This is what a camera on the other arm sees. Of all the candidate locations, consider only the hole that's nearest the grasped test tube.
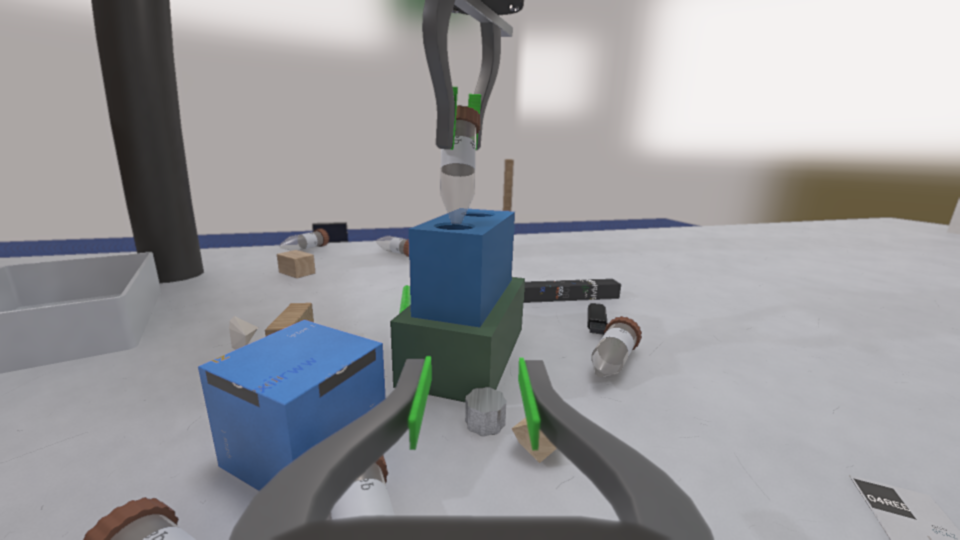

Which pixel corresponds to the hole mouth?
(454, 225)
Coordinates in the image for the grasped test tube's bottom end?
(456, 224)
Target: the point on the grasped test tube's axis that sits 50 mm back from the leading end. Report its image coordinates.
(458, 143)
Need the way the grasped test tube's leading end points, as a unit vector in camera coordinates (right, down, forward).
[-0.02, 0.99, -0.15]
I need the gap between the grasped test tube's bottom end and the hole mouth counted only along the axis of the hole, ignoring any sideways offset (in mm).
1.2 mm
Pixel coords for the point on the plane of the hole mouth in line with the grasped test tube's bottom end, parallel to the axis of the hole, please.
(456, 226)
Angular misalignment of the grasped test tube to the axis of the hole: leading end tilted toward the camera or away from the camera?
toward
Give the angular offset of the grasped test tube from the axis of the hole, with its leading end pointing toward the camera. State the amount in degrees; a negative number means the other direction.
25
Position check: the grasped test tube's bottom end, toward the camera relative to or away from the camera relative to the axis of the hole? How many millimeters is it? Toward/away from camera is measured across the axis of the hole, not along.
Unclear from this view: probably between 4.0 mm toward and 9.0 mm away. A closer look or another angle would help.
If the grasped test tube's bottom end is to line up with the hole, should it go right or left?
left
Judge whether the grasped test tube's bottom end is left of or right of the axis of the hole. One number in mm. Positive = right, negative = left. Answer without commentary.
1.0
